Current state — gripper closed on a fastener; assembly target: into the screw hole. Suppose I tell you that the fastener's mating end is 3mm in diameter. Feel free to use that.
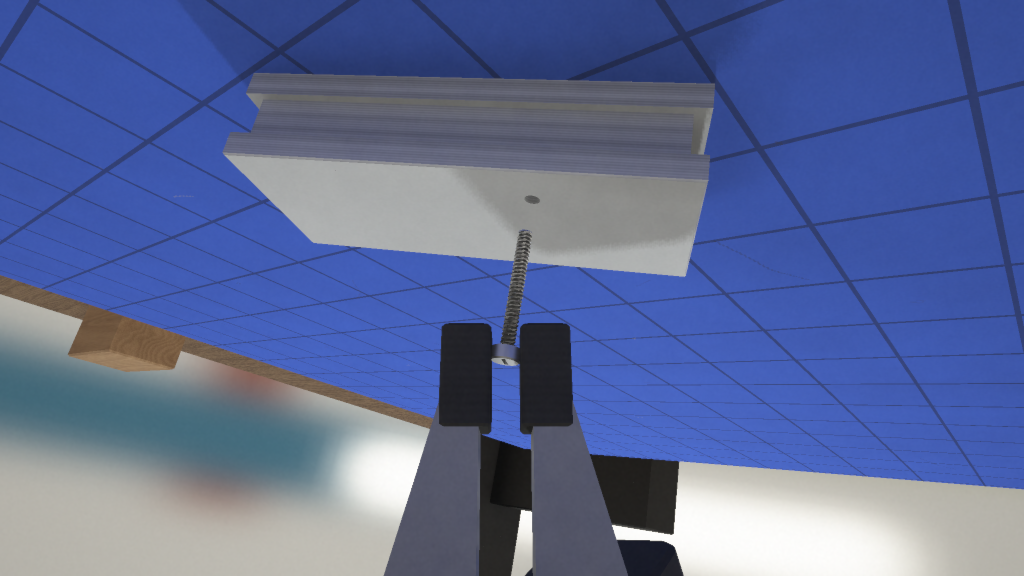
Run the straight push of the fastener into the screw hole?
No. Shift the fastener 0.7 cm farther from the camera. Then guide it straight in.
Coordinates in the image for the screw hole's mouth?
(532, 199)
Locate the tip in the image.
(525, 232)
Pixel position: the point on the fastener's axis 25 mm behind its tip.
(506, 351)
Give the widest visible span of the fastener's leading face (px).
14 px
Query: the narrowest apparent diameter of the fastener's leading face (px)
6 px
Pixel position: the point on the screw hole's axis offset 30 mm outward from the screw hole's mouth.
(508, 329)
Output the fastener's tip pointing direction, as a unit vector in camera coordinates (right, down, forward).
[0.15, -0.92, 0.35]
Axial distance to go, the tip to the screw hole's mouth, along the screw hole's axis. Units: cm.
1.2 cm
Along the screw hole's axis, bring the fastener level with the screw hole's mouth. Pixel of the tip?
(534, 182)
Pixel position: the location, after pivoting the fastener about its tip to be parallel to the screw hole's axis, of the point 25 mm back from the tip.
(503, 351)
